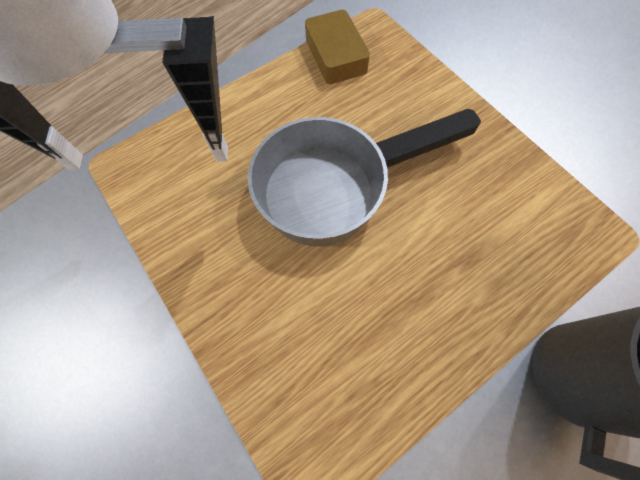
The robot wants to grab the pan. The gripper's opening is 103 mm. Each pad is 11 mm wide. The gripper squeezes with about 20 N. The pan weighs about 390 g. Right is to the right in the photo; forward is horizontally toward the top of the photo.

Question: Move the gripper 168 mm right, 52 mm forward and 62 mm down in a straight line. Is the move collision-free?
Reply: No.
